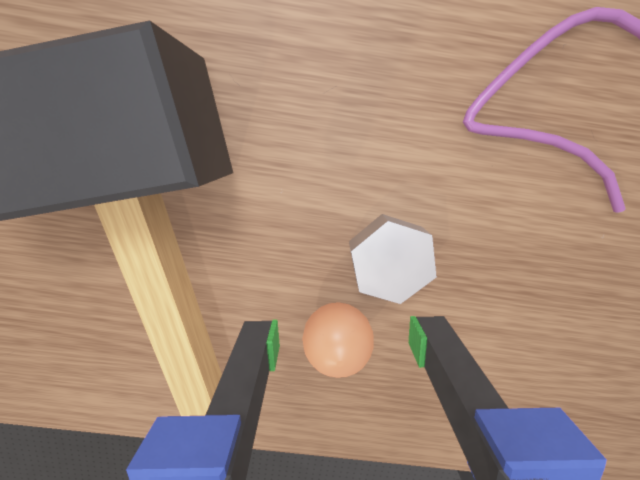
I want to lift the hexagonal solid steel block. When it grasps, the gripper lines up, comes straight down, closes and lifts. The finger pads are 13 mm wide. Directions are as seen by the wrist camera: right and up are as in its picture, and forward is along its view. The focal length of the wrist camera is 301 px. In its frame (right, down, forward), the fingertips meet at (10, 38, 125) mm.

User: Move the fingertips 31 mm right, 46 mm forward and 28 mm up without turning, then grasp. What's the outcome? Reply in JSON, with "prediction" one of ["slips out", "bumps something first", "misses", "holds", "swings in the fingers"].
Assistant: {"prediction": "holds"}

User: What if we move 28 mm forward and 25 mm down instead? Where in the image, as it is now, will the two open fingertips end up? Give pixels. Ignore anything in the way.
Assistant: (286, 365) and (392, 362)

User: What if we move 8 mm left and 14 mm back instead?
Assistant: (253, 344) and (399, 340)

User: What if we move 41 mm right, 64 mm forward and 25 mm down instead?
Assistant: (357, 340) and (444, 338)

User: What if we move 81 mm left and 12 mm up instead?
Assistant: (83, 303) and (212, 300)

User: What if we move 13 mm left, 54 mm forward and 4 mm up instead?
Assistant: (269, 298) and (359, 295)

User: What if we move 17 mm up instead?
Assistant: (278, 292) and (408, 289)

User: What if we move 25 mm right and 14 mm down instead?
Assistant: (339, 365) and (469, 361)
